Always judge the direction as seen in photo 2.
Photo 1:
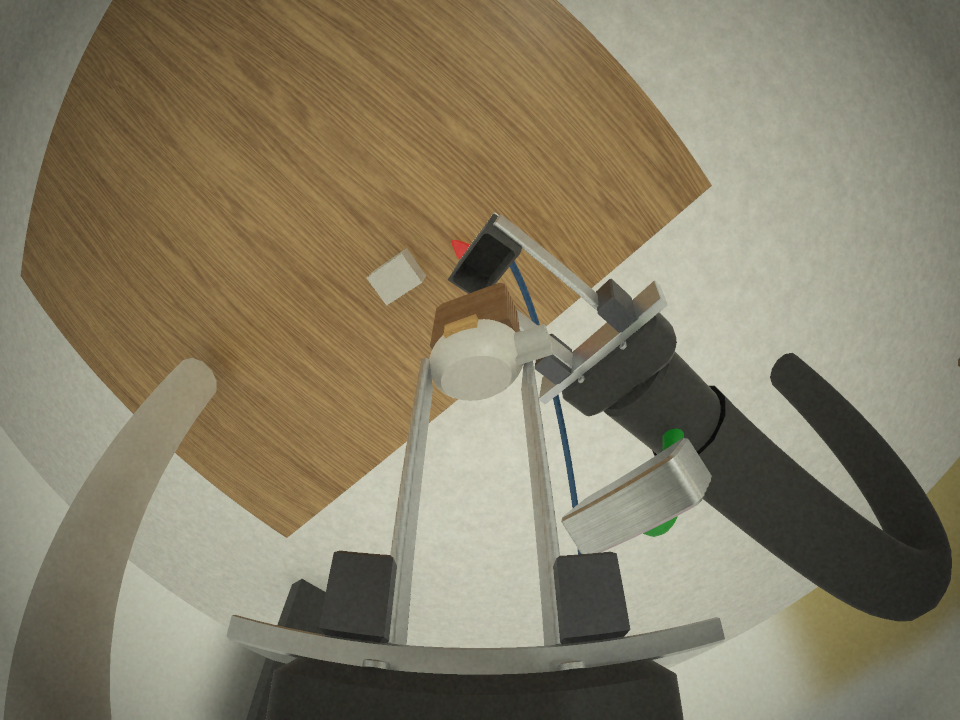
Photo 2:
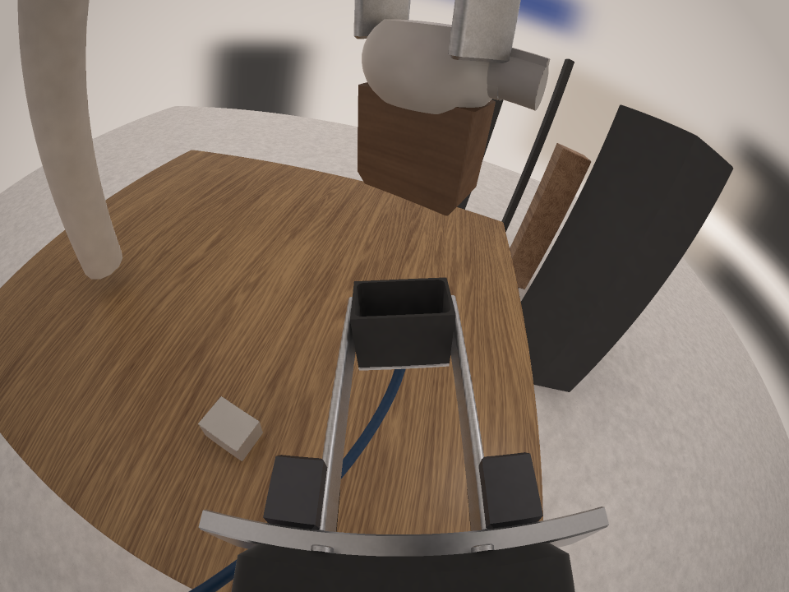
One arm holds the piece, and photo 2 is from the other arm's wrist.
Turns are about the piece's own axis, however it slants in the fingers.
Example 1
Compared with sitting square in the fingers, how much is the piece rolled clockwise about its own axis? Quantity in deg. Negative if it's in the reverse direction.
-23
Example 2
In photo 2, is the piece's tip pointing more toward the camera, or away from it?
Away
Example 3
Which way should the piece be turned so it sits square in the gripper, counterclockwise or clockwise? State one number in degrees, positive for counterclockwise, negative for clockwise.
-23
